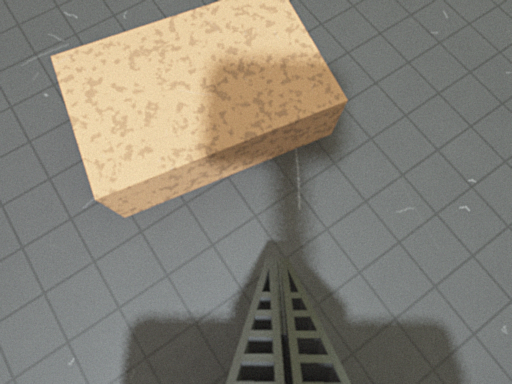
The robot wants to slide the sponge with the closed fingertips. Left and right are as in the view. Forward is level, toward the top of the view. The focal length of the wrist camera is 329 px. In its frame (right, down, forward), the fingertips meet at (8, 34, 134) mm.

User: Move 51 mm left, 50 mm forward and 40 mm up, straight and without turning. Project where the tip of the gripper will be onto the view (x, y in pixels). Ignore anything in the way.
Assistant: (128, 113)

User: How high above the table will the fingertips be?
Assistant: 52 mm

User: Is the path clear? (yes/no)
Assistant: yes

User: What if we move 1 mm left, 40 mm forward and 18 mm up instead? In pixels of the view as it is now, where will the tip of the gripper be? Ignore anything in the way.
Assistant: (276, 166)

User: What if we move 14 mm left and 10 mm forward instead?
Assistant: (241, 250)
